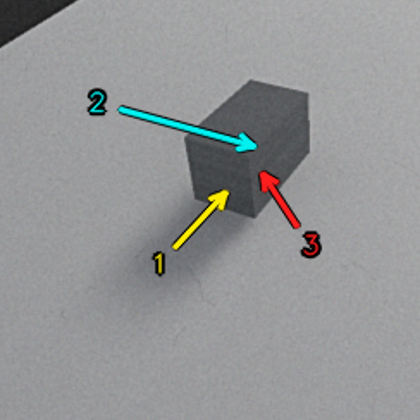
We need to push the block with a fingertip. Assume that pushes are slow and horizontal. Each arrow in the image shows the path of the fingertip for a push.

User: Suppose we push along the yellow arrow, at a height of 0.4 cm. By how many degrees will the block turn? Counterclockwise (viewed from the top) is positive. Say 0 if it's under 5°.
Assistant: 0
